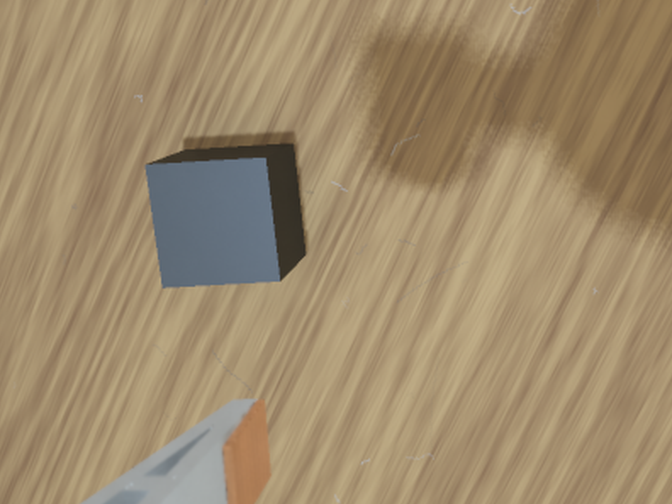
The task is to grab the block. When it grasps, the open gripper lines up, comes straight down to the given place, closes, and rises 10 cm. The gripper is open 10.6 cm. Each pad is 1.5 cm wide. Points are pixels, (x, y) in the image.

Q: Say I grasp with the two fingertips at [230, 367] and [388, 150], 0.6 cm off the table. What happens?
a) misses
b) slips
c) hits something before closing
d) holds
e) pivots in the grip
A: b
